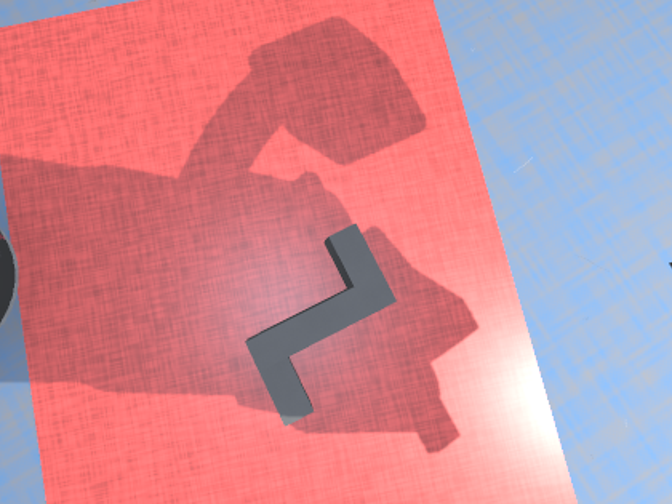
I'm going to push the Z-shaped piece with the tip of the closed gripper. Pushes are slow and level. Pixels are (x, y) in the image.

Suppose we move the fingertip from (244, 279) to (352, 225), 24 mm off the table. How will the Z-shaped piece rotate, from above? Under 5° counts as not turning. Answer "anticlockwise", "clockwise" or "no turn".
clockwise
